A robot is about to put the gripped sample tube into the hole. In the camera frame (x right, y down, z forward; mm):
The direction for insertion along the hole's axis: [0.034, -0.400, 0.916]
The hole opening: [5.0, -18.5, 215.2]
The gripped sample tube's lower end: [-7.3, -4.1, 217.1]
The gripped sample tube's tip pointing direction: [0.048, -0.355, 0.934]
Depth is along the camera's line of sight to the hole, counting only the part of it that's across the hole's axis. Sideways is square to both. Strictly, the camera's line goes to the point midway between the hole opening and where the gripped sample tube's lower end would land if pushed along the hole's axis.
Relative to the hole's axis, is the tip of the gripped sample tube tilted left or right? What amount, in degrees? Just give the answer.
right, 1.1 degrees
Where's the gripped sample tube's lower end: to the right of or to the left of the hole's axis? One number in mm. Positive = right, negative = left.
-11
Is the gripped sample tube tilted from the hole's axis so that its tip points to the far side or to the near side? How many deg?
far side, 2.7 degrees
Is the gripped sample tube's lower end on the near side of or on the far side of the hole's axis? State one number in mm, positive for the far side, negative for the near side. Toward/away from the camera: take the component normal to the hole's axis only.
15
